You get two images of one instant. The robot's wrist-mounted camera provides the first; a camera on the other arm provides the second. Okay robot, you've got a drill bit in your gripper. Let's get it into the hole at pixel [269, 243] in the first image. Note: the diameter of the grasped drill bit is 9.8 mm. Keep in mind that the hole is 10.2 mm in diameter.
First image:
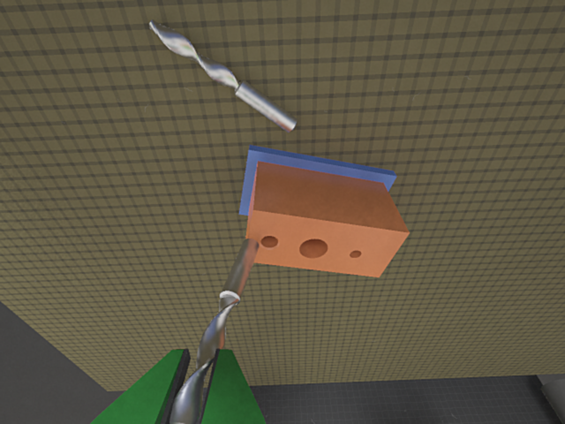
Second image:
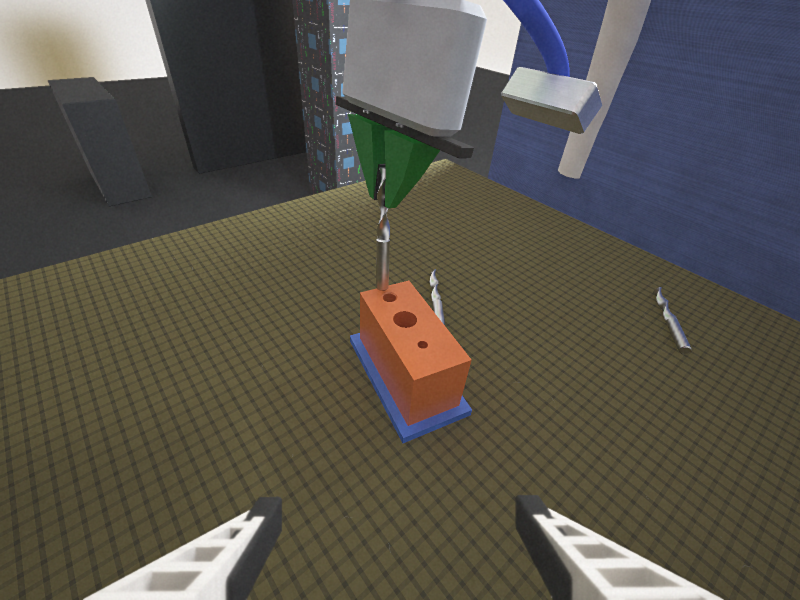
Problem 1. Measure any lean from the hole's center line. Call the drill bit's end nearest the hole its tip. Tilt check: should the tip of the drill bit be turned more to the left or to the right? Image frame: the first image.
left

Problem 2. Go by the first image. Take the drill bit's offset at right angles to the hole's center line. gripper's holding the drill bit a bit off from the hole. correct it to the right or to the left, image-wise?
to the right

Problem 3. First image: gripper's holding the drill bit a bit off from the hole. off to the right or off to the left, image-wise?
to the left

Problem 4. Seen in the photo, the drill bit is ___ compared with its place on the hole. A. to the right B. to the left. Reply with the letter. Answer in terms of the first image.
B

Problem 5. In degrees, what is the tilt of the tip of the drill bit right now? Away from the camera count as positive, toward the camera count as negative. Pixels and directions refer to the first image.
+6°

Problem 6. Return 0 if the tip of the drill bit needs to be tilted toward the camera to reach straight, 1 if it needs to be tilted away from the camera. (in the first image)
0
